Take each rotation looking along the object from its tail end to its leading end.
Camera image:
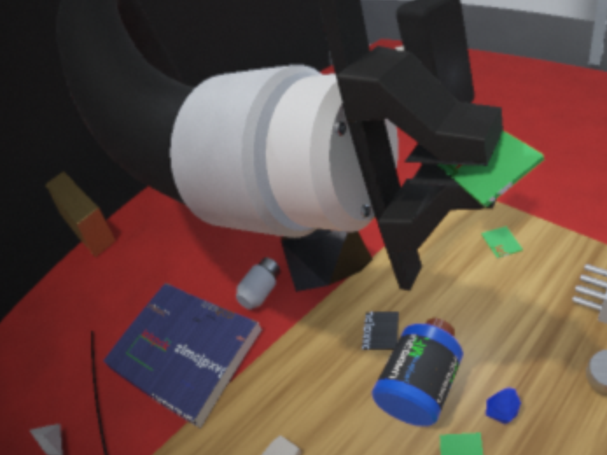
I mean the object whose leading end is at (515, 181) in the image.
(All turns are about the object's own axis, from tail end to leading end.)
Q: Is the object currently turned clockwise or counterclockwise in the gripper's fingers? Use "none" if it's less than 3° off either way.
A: clockwise

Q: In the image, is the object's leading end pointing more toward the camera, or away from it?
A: toward

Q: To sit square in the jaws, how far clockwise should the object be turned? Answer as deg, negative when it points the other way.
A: -18
